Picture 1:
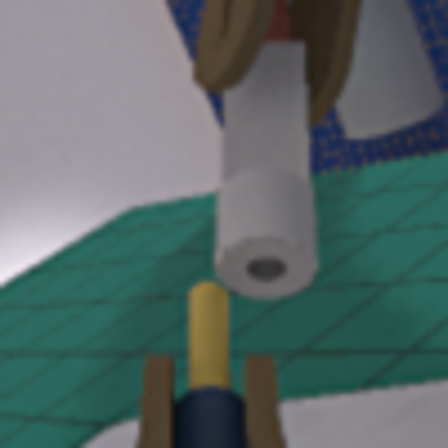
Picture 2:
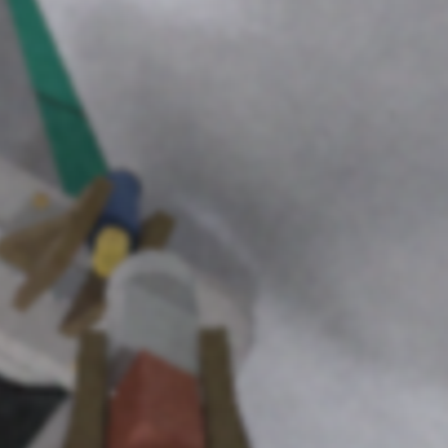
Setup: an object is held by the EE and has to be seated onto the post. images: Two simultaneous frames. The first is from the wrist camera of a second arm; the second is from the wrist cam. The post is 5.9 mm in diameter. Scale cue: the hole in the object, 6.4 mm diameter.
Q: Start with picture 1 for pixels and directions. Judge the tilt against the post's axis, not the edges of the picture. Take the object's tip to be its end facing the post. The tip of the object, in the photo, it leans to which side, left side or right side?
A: left
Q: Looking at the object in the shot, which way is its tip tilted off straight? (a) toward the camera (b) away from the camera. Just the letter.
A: b
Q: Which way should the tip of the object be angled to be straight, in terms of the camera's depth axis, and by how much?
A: Toward the camera, 3°
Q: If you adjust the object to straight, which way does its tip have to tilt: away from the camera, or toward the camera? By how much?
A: Toward the camera, 3 degrees
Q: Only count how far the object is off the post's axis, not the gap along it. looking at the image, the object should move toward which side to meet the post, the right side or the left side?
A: the left side
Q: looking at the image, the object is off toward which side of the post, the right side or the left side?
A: the right side
